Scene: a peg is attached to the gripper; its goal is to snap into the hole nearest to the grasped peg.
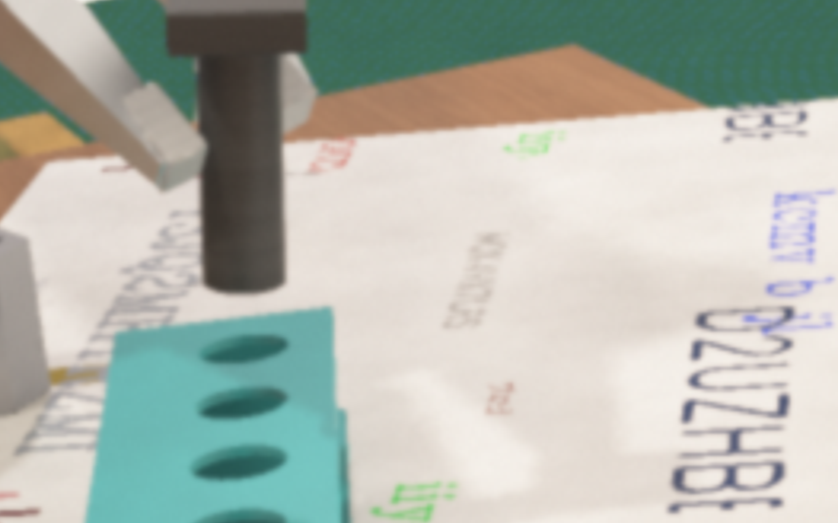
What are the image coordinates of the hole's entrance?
[238, 462]
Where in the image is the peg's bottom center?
[244, 280]
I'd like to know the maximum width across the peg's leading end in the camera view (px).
85 px
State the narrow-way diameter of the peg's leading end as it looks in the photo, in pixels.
29 px
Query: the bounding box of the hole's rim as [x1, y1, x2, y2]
[189, 444, 287, 480]
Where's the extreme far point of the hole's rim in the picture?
[236, 446]
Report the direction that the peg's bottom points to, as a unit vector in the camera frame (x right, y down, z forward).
[0.03, 0.96, 0.27]
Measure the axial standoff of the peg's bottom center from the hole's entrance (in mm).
29.0 mm
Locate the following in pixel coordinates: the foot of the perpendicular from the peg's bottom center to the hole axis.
[215, 290]
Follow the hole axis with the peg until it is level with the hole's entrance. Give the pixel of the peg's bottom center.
[267, 452]
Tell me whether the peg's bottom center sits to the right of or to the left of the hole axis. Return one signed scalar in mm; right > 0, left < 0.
+4.8
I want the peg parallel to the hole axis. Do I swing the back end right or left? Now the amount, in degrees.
left, 6°
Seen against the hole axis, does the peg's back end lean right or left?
right
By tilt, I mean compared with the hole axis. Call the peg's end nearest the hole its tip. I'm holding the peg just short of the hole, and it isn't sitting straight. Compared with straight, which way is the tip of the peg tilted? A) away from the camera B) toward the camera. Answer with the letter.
A
